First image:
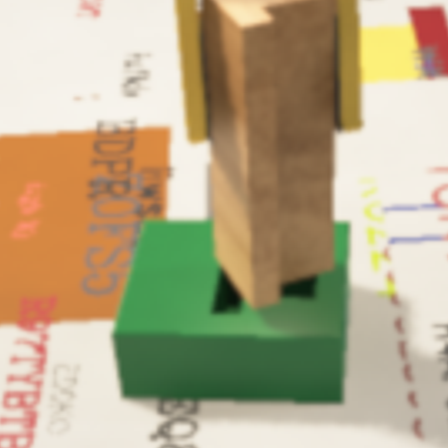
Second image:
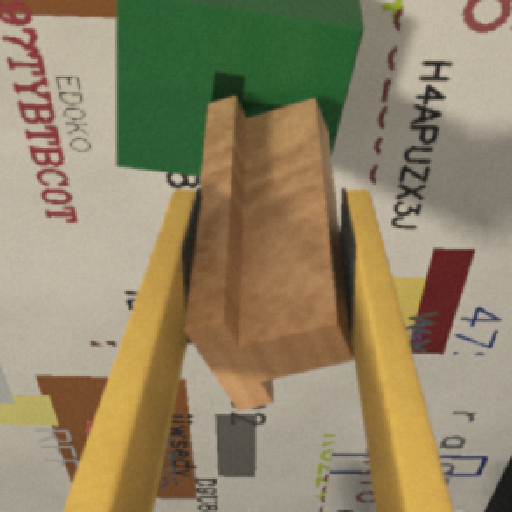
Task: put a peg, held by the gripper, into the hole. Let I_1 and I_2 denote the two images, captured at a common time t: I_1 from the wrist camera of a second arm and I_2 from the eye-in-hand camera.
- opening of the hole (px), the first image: [266, 284]
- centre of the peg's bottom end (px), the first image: [280, 270]
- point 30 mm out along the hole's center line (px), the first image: [259, 170]
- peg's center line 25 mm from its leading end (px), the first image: [277, 172]
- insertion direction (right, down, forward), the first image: [0.05, 0.76, 0.65]
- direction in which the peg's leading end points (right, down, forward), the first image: [0.03, 0.78, 0.63]
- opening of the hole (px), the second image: [260, 122]
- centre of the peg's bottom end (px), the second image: [274, 129]
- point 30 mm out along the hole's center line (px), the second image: [256, 209]
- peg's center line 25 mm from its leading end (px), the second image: [275, 200]
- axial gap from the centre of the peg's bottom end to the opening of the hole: 3 mm
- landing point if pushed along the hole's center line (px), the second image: [274, 121]
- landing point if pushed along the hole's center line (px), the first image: [280, 282]
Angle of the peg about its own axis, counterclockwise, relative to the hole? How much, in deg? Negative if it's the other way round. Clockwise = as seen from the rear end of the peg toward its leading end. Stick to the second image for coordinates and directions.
28
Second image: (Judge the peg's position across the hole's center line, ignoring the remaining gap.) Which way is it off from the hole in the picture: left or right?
Right
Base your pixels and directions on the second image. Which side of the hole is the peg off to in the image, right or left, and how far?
Right, 3 mm
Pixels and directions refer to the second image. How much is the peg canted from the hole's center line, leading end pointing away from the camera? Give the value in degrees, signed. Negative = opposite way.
2
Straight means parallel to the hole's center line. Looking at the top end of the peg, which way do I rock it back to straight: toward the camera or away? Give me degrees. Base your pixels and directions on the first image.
Toward the camera, 2°
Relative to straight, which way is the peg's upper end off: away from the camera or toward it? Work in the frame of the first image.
Its upper end is off away from the camera.
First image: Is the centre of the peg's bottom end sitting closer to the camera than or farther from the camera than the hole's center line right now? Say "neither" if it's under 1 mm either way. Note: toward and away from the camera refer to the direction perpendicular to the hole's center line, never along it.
neither
